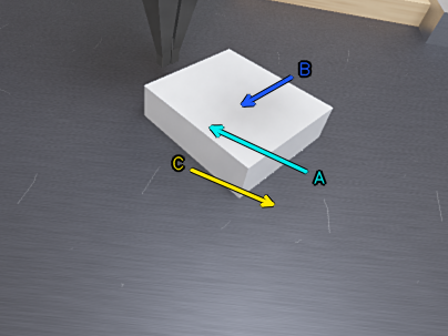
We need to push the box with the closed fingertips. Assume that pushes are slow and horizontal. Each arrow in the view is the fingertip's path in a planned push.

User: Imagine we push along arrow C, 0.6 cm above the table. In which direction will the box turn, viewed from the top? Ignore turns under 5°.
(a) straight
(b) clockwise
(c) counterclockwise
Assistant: c
